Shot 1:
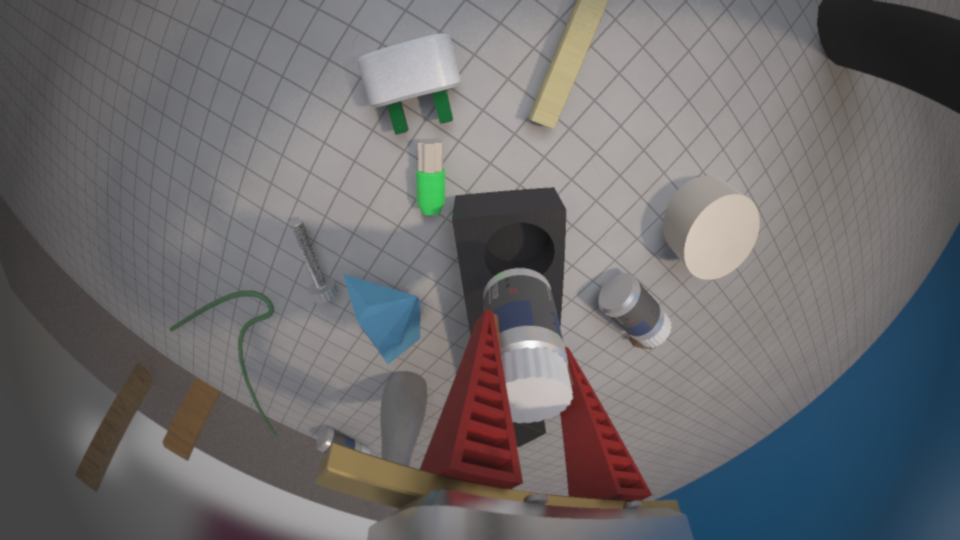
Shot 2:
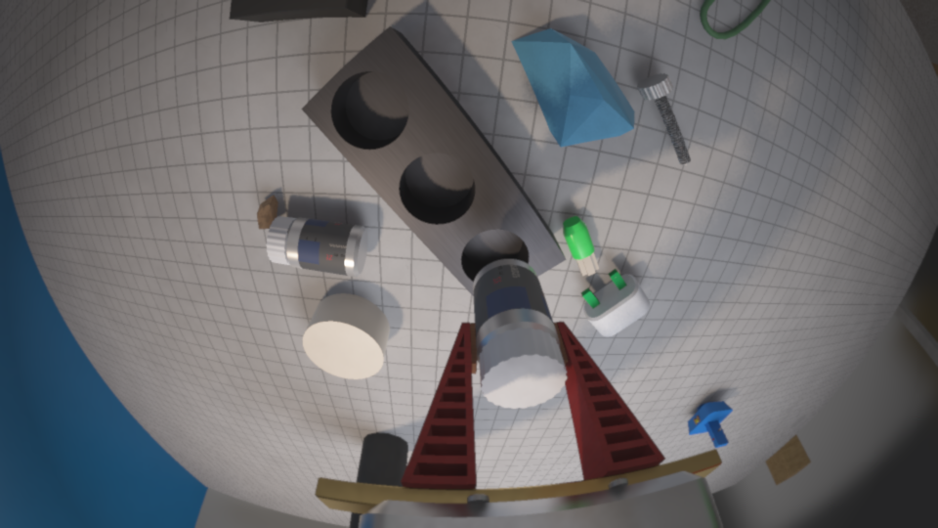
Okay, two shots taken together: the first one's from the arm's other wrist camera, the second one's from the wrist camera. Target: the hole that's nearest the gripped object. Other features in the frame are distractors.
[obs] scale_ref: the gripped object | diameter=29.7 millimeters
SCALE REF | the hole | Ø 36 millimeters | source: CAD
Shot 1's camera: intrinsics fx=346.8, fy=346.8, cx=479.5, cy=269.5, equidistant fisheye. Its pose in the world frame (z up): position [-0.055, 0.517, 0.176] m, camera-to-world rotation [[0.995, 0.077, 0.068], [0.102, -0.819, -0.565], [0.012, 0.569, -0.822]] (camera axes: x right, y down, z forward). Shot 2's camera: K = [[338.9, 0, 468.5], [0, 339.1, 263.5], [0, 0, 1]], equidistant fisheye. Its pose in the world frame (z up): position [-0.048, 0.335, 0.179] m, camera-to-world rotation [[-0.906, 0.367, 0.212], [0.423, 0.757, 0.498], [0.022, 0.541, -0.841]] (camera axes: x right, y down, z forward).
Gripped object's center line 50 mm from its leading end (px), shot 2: (521, 370)
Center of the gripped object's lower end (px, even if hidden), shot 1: (517, 293)
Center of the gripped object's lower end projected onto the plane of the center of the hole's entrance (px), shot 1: (511, 258)
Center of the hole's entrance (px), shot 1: (519, 254)
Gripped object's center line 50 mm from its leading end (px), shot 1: (528, 387)
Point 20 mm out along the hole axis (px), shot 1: (524, 278)
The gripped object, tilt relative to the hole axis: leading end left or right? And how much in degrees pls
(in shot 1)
Right, 1°
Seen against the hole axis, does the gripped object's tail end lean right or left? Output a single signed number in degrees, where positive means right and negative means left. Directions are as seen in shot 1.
-1
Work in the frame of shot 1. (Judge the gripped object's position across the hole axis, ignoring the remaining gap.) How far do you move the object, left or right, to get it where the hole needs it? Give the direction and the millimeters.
4.4 mm right
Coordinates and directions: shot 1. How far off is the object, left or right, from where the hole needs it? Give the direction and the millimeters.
4.4 mm left
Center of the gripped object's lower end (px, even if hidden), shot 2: (505, 285)
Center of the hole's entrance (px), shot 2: (495, 260)
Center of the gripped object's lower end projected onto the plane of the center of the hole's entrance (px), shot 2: (499, 253)
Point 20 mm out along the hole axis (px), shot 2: (499, 282)
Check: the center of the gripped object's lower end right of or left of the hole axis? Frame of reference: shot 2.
Right
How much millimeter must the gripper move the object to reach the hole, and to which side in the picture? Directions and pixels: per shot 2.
2.9 mm to the left
